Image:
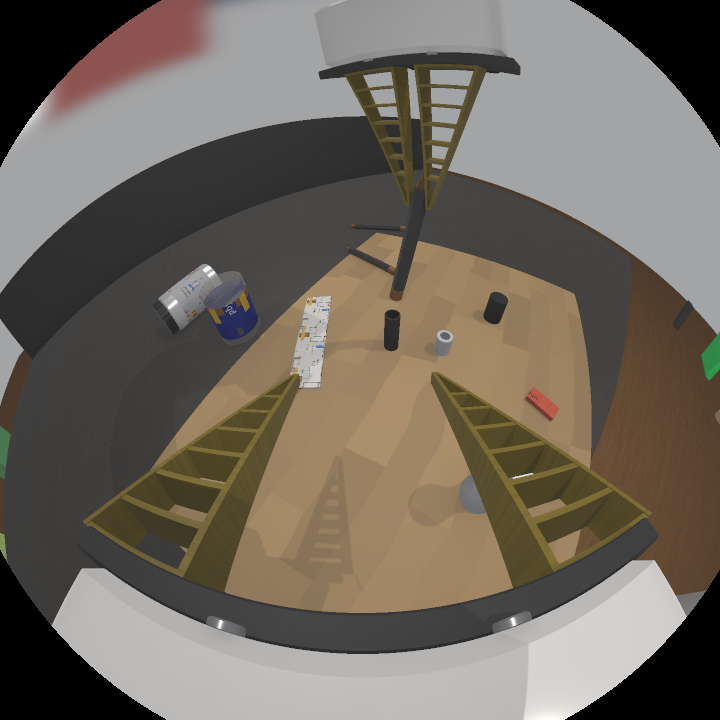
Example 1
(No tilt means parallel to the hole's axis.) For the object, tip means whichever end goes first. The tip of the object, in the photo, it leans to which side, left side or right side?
left
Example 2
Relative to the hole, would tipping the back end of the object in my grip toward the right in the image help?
No
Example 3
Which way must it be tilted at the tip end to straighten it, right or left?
right
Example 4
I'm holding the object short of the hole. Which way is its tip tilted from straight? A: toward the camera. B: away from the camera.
B
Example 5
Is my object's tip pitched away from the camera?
Yes.
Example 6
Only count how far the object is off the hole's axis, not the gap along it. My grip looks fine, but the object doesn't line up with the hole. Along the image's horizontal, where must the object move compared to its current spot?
To the left of it.
